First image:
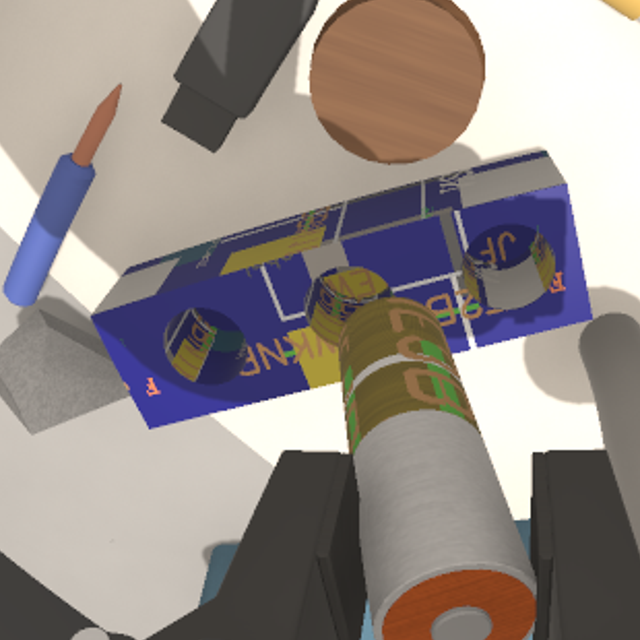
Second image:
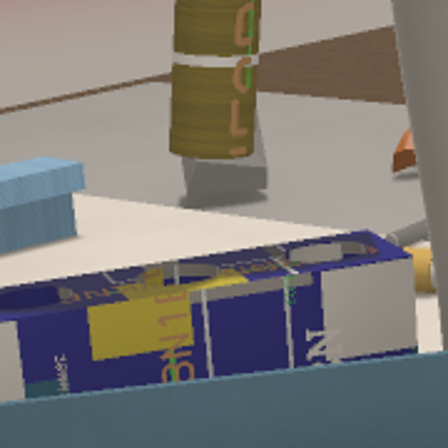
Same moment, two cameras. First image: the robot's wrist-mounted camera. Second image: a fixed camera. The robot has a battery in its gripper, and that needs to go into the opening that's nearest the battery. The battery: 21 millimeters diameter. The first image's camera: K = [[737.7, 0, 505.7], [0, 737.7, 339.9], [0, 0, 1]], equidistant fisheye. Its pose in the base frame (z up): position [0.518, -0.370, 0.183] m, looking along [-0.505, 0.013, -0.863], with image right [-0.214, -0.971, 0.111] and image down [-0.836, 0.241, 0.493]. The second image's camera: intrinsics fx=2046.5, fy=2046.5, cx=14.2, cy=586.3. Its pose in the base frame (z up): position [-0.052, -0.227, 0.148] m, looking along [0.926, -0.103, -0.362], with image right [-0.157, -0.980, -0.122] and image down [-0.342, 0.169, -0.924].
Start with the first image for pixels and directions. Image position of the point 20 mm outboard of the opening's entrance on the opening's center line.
(343, 352)
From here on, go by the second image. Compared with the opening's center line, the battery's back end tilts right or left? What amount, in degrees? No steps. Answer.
right, 7.7°
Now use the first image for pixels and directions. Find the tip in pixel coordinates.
(391, 344)
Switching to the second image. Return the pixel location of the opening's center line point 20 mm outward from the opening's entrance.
(171, 195)
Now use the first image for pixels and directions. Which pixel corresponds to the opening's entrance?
(350, 308)
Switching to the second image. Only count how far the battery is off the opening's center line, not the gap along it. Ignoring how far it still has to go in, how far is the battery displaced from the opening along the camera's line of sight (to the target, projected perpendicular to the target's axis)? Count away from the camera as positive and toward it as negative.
+6.0 mm
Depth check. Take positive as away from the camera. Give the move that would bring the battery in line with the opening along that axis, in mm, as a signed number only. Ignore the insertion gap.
-6.0
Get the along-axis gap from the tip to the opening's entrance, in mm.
28.4 mm
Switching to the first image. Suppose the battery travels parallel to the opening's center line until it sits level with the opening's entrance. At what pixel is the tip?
(394, 282)
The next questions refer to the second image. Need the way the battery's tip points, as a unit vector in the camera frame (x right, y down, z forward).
[-0.01, 0.93, 0.36]
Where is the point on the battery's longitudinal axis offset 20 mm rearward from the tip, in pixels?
(214, 71)
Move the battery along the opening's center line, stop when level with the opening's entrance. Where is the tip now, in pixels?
(220, 264)
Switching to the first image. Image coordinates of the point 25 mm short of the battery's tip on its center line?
(407, 416)
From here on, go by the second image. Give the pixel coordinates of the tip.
(211, 153)
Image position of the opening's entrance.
(178, 274)
